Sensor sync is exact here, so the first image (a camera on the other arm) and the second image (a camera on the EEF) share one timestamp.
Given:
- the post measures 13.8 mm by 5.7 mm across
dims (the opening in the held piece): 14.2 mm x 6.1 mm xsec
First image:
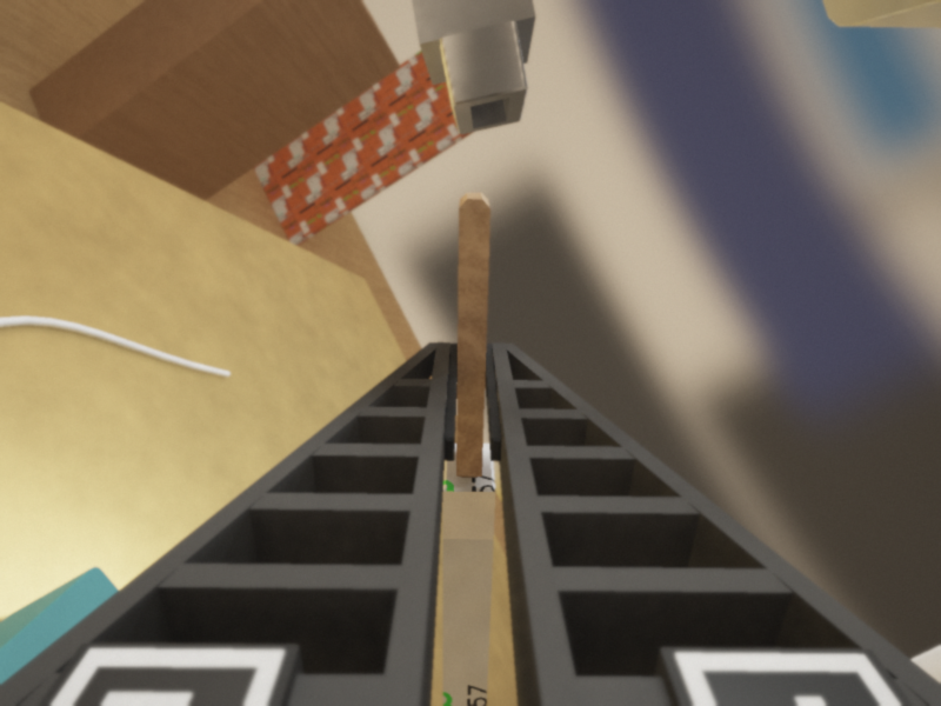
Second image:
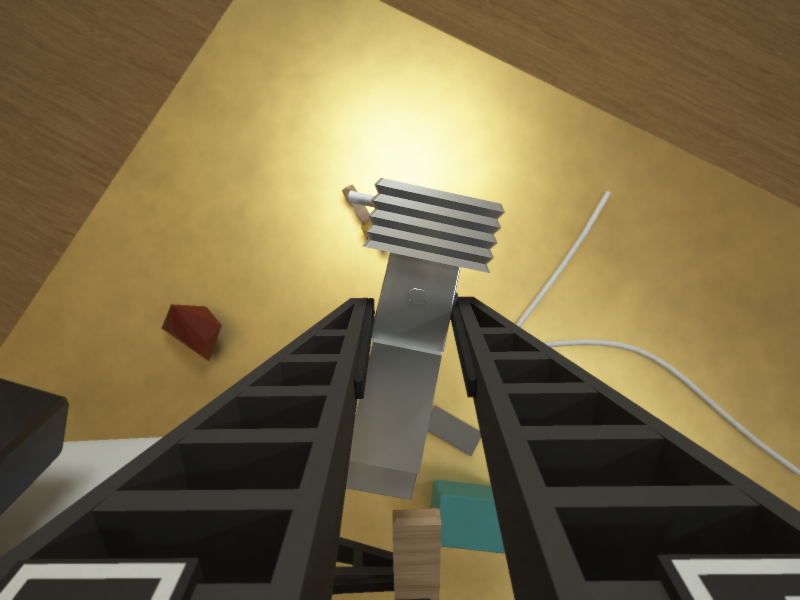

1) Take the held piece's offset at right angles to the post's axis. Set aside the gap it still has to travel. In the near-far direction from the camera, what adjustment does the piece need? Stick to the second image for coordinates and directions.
Move it farther from the camera.

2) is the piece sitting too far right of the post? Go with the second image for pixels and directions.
no

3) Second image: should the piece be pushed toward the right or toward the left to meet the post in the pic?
toward the right

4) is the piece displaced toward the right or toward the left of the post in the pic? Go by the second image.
toward the left

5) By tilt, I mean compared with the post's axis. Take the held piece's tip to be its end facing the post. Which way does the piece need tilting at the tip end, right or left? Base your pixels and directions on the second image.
Right

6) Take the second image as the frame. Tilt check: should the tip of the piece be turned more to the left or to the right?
right

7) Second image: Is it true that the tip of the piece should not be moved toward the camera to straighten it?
Yes
